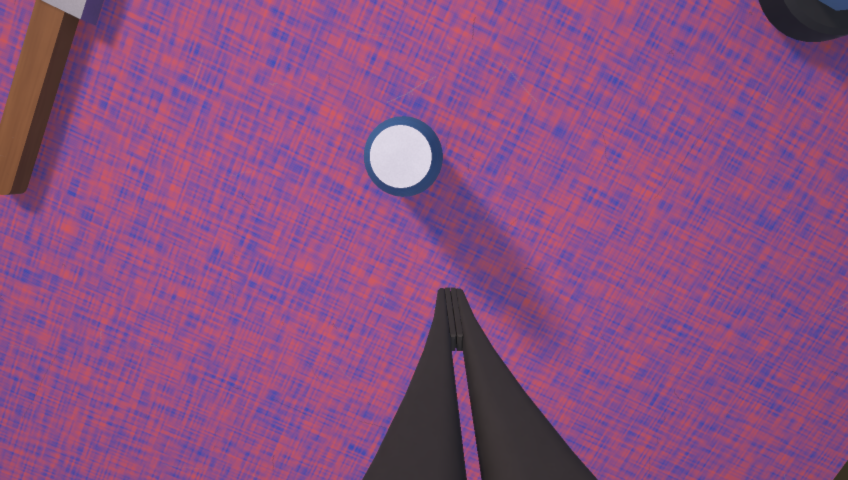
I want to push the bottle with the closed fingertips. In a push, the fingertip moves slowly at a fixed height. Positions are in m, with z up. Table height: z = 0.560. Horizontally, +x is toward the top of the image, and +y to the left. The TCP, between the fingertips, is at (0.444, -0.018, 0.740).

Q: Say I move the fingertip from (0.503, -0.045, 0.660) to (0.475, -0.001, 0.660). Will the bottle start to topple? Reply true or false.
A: true
